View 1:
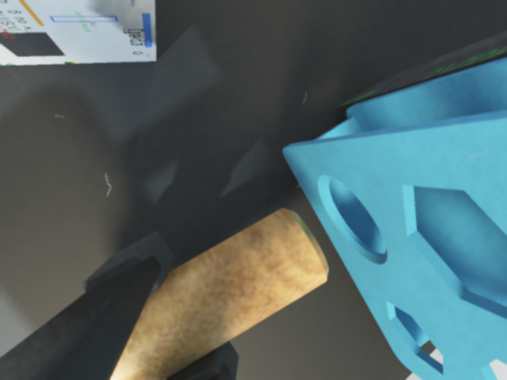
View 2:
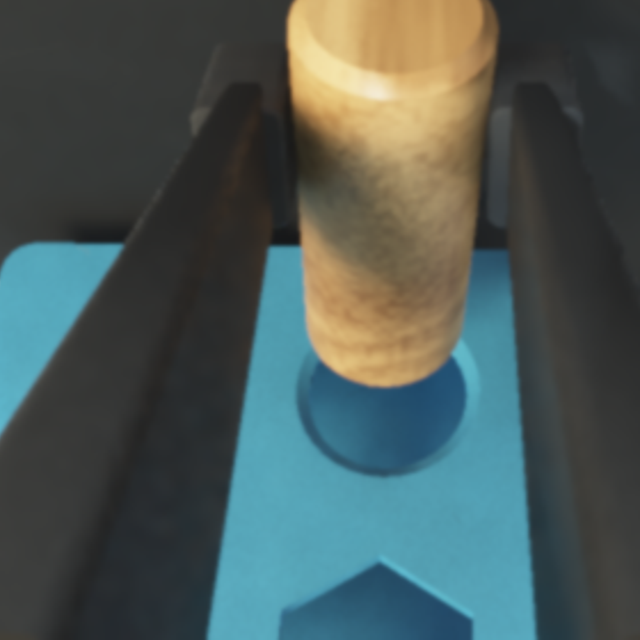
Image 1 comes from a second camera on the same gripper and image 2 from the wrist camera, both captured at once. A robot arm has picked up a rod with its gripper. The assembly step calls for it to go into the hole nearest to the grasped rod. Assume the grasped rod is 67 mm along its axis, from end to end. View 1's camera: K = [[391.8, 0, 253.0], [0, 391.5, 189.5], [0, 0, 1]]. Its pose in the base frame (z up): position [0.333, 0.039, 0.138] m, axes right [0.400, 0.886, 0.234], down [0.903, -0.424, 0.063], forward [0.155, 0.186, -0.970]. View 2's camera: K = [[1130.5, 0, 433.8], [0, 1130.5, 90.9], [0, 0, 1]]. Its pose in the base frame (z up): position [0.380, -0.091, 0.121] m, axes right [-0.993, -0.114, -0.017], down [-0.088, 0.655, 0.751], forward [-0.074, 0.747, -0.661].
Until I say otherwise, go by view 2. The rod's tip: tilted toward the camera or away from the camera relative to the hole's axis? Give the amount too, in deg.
toward, 2°

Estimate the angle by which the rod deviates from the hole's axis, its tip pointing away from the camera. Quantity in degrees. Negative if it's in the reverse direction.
-2

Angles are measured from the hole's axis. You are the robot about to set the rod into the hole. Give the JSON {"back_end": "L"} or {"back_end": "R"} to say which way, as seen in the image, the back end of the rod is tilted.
{"back_end": "R"}

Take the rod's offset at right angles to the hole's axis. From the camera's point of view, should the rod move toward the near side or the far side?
Toward the near side.

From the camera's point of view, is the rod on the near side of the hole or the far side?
The far side.
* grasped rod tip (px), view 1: [308, 241]
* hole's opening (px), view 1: [349, 219]
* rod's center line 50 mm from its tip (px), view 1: [156, 330]
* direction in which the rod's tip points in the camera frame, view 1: [0.87, -0.48, 0.13]
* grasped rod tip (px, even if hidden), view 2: [385, 322]
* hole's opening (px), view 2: [387, 387]
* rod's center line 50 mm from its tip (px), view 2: [391, 108]
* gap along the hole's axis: 12.6 mm
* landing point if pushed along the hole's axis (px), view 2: [387, 360]
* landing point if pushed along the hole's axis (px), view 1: [342, 218]

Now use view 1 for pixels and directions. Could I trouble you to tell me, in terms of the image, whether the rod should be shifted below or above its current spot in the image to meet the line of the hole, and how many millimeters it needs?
Below, 1.6 mm

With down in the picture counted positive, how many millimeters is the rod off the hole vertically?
-1.6 mm
